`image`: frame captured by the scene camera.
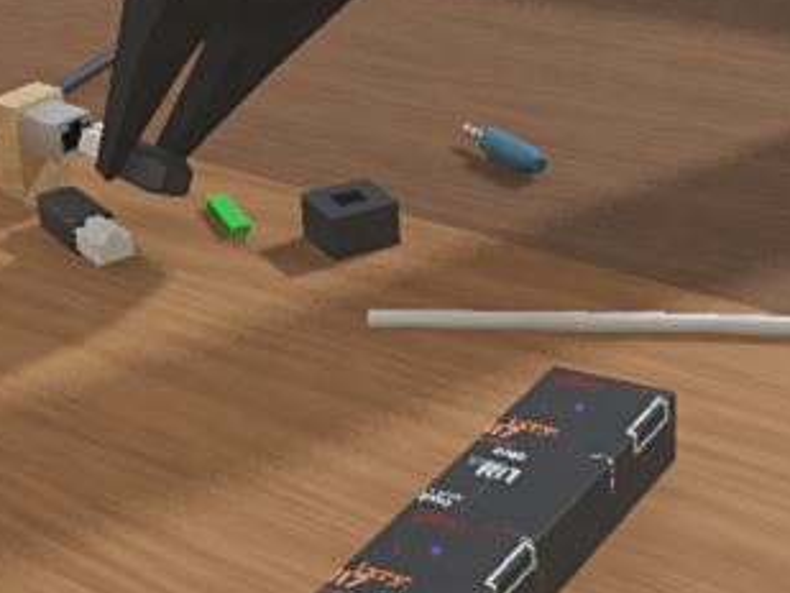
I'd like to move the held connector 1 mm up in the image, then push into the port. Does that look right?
No. That move goes the wrong way. Swing the held connector's tail end 5° up in the image and 9° away from the camera, pivoting on its tip. Turn it 25° counterclockwise, as seen from its tail end. Shift the held connector 1 mm down in the image. Then guide it straight in.
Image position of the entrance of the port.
[76, 137]
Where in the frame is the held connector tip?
[95, 141]
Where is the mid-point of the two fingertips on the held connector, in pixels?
[126, 179]
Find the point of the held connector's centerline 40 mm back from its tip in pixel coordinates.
[165, 175]
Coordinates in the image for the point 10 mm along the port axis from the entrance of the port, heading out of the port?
[97, 144]
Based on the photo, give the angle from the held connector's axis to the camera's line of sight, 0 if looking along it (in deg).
35°
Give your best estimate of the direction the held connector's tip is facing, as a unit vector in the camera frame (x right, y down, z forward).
[-0.56, -0.25, 0.79]
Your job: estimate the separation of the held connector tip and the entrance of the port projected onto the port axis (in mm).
9 mm
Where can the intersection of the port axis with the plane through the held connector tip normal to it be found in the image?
[96, 143]
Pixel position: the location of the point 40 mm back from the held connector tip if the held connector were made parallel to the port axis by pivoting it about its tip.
[184, 168]
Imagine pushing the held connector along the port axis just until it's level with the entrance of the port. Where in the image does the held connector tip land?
[76, 135]
